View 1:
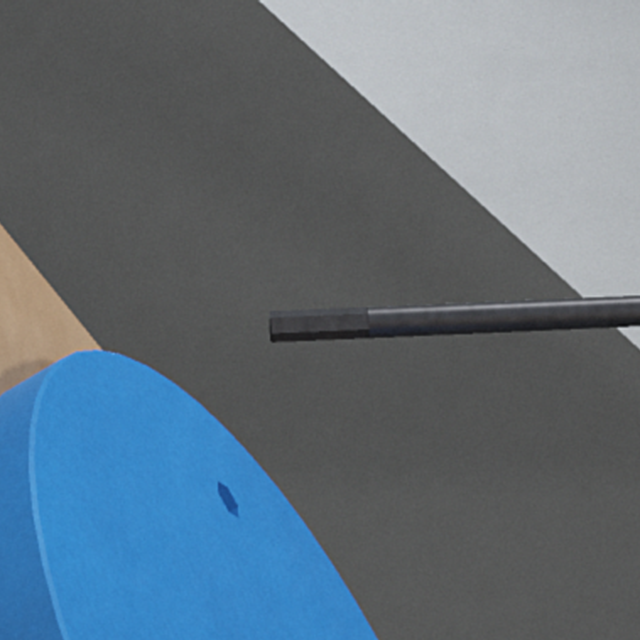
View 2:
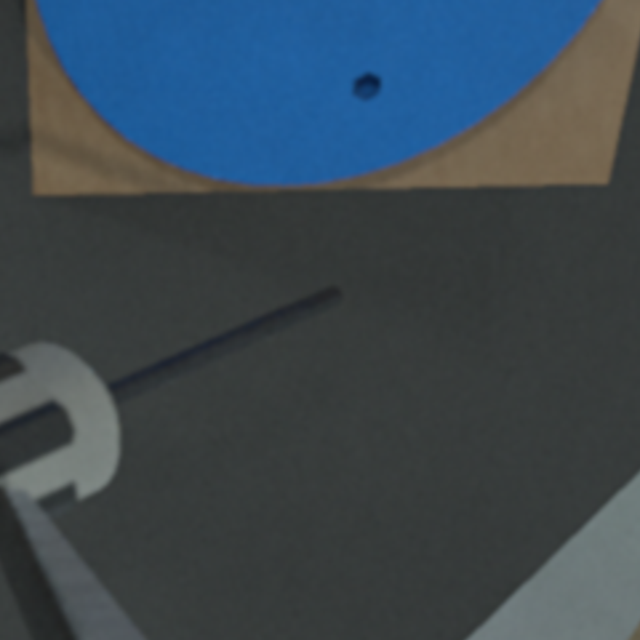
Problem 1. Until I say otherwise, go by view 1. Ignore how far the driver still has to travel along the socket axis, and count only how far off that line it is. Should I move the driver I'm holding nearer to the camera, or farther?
I should move it nearer.
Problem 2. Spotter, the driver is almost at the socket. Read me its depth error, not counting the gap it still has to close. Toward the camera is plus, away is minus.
-25 mm
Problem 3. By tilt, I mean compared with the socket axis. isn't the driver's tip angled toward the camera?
yes
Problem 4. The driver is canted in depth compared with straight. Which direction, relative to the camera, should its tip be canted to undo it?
Away from the camera
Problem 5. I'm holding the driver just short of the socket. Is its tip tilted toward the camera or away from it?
Toward the camera.
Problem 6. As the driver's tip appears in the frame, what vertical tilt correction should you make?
Tip tilted down
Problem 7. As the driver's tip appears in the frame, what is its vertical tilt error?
Tip tilted up
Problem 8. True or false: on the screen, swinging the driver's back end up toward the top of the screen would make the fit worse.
False
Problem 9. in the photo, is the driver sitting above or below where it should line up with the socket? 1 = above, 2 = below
1
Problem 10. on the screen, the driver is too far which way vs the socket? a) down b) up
b
